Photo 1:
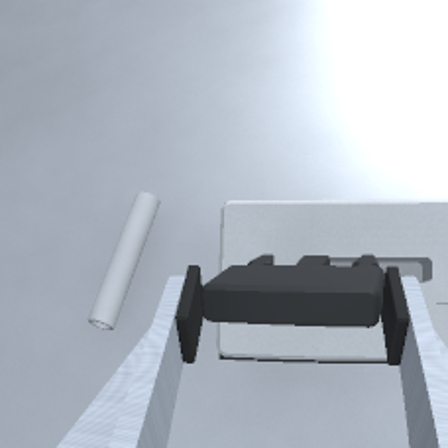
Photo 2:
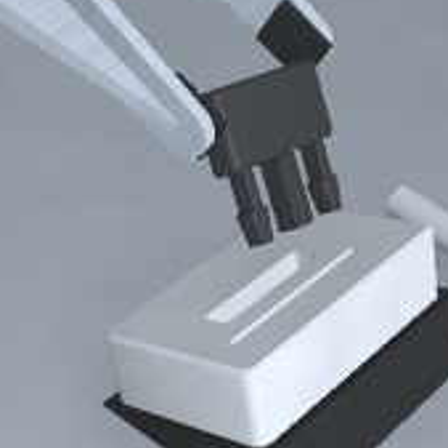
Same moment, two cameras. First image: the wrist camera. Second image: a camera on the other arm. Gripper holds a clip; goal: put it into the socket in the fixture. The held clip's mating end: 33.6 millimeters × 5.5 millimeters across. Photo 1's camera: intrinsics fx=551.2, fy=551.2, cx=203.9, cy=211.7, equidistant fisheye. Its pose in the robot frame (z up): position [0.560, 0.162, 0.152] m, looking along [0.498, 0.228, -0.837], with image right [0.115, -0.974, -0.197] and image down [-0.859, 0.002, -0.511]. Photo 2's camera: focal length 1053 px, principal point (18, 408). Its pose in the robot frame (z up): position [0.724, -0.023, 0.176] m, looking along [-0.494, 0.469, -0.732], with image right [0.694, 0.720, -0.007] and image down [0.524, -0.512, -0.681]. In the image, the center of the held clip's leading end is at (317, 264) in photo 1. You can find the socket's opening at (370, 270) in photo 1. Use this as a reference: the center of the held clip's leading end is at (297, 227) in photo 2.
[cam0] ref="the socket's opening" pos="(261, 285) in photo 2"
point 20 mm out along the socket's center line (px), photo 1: (376, 265)
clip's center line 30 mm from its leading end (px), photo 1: (292, 297)
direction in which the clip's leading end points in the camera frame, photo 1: [0.37, -0.14, 0.92]
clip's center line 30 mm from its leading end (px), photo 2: (260, 104)
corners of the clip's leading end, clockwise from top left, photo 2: (248, 248), (325, 211), (343, 207), (266, 244)
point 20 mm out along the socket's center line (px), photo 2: (249, 208)
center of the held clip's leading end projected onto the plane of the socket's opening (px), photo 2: (301, 258)
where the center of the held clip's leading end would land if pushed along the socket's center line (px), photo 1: (318, 266)

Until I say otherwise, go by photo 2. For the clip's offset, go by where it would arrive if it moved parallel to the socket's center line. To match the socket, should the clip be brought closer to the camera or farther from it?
Closer

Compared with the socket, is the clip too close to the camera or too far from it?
Too far

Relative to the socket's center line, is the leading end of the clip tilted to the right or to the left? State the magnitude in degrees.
right, 8°

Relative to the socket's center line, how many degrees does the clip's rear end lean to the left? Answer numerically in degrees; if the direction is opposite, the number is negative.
8

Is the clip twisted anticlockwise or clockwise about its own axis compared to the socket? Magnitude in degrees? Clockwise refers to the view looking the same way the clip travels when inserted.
anticlockwise, 1°

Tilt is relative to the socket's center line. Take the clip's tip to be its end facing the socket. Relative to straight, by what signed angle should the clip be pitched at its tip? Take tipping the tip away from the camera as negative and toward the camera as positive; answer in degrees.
-18°
